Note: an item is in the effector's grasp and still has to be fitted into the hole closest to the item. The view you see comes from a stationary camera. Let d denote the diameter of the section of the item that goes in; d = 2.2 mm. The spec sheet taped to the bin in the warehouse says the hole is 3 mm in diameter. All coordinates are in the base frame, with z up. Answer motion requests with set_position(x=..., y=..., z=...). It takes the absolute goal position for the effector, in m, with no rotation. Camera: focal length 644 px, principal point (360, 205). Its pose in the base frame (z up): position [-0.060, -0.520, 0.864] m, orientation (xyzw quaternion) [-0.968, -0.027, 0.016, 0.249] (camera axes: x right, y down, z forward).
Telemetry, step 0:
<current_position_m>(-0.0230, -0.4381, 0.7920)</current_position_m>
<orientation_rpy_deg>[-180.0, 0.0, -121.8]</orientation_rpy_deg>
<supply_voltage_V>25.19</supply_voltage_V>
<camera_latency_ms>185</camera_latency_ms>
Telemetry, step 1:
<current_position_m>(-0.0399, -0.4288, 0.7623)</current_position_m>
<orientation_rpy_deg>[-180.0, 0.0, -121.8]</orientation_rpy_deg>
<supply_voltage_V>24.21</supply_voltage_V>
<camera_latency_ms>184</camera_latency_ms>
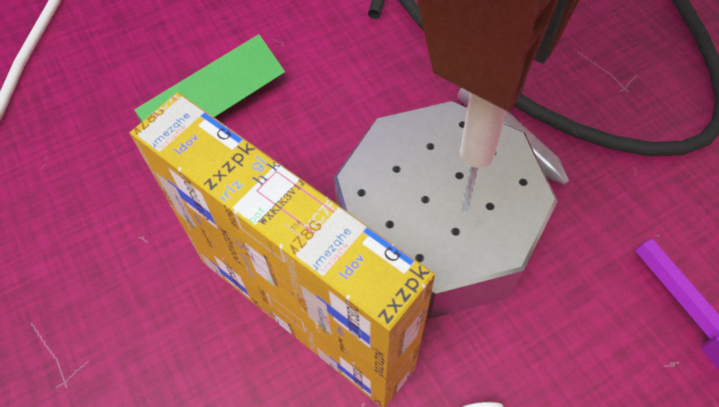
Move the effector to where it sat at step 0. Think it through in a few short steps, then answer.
Now at (-0.0399, -0.4288, 0.7623)
Move by (0.0169, -0.0093, 0.0297)
x: -0.0399 + 0.0169 = -0.0230
y: -0.4288 - 0.0093 = -0.4381
z: 0.7623 + 0.0297 = 0.7920
So: set_position(x=-0.0230, y=-0.4381, z=0.7920)
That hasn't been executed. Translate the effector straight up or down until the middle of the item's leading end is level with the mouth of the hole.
set_position(x=-0.0399, y=-0.4288, z=0.7460)
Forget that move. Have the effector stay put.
set_position(x=-0.0399, y=-0.4288, z=0.7623)
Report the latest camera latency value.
184 ms
